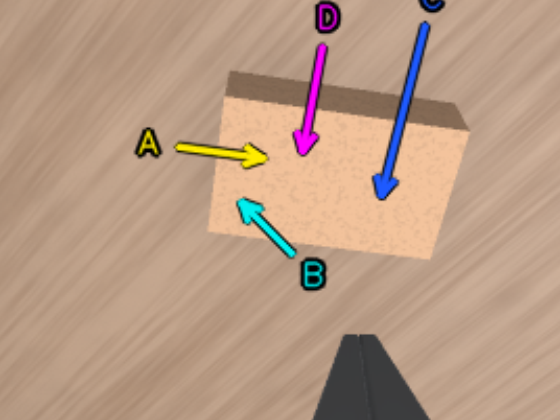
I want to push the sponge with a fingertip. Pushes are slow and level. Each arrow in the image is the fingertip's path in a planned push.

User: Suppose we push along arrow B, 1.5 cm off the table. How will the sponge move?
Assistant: It slides, and turns clockwise by about 15° (seen from above).
